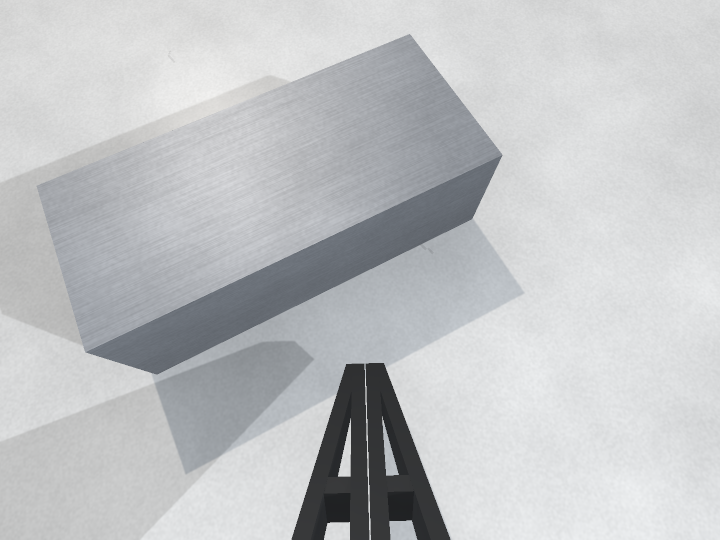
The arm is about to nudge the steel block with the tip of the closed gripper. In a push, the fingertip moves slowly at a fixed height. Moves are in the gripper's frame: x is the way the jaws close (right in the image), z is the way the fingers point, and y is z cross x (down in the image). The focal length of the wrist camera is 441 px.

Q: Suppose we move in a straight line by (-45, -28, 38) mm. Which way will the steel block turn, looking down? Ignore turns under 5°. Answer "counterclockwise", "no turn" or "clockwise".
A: clockwise

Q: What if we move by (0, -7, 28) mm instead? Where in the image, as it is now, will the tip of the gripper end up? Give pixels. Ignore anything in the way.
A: (362, 266)

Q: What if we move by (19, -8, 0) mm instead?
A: (466, 337)
